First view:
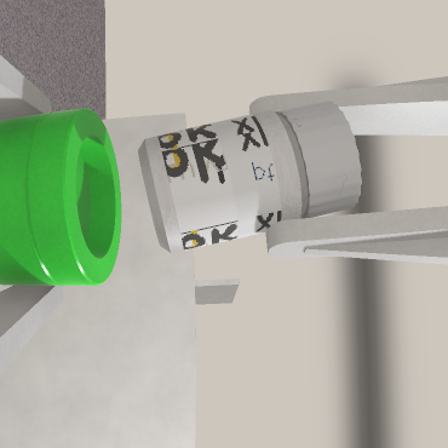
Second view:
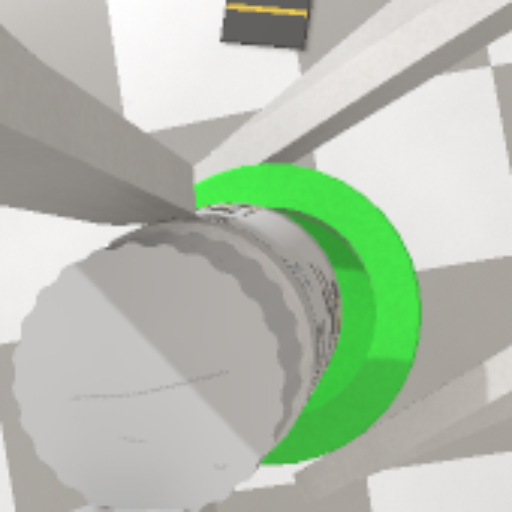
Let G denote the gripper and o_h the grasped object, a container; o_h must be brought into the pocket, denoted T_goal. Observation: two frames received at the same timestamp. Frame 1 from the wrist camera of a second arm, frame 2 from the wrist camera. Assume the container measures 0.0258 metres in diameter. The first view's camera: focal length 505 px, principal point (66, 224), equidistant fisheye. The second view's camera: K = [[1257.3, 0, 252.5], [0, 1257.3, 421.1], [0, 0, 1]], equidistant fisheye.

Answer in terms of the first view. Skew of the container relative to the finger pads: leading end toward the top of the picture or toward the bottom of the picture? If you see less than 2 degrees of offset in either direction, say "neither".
down
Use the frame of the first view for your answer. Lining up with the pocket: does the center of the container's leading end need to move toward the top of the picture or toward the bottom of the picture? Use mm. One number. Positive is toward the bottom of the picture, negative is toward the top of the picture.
-1.1
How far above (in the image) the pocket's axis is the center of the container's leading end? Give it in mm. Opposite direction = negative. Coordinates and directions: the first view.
-1.1
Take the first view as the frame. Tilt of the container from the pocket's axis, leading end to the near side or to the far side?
near side
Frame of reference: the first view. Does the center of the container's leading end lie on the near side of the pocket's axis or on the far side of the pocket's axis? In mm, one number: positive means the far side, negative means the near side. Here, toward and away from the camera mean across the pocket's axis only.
2.5
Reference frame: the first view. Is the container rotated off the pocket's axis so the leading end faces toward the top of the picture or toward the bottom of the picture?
down
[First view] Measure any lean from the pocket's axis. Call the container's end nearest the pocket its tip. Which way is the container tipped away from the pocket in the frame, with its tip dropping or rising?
dropping
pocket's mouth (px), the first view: (98, 196)
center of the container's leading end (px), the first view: (149, 198)
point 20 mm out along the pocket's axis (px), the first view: (187, 190)
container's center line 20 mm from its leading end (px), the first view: (237, 177)
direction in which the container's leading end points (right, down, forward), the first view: [-0.95, 0.22, 0.21]
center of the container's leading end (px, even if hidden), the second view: (237, 308)
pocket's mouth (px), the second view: (268, 312)
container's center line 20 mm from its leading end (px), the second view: (203, 335)
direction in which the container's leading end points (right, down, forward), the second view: [0.17, -0.23, 0.96]
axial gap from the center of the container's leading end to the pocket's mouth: 11.1 mm
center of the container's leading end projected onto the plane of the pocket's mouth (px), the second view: (247, 315)
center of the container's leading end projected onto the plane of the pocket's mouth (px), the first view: (101, 201)
